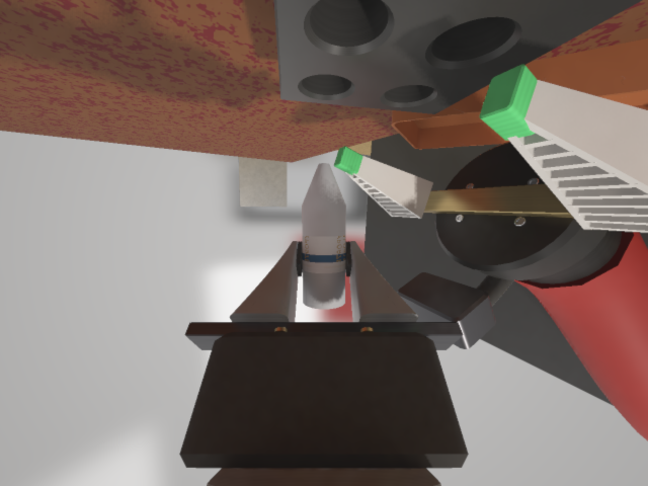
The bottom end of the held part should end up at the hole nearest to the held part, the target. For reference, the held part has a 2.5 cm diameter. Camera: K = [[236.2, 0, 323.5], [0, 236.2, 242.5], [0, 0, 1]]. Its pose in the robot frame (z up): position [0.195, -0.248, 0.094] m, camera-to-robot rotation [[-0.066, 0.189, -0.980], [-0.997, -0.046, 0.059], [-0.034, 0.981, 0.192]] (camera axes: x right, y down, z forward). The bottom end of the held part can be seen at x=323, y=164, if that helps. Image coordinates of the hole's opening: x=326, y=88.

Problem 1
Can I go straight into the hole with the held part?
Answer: No. Swing the held part's tail end 5° away from the camera, pivoting on its tip. Then guide it straight in.
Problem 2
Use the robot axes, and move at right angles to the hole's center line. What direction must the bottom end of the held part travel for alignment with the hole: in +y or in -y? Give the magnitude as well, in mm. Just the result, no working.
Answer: 0 mm
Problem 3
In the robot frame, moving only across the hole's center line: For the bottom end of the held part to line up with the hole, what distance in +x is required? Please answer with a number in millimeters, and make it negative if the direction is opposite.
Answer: 0
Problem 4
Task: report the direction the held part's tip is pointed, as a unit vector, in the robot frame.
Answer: [-0.09, 0.04, -1.00]
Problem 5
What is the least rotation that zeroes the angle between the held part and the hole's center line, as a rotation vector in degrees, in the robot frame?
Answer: [-2, -5, 0]
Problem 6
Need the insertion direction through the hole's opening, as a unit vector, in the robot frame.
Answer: [0.00, 0.00, -1.00]
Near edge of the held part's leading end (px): x=324, y=163
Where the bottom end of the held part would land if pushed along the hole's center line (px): x=326, y=88
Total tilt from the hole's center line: 6°
